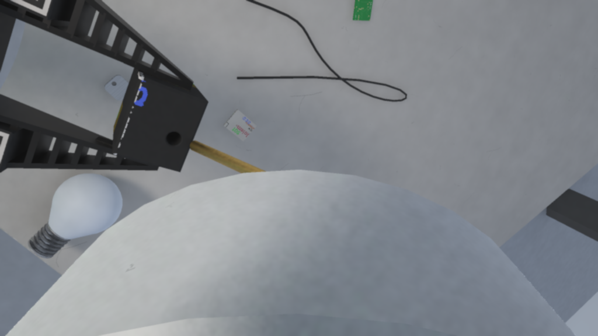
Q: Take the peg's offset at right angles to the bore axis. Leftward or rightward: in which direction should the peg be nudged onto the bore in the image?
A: Leftward
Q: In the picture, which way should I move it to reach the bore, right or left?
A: left
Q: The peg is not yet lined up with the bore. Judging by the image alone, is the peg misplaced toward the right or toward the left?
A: Toward the right
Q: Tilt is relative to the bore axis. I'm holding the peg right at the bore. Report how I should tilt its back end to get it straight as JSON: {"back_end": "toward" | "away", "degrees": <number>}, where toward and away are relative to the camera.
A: {"back_end": "toward", "degrees": 10.6}
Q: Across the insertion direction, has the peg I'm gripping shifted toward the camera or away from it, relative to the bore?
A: It has shifted away from the camera.
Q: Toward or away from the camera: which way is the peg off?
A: Away from the camera
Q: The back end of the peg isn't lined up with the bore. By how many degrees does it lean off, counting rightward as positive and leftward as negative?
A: +25.5°
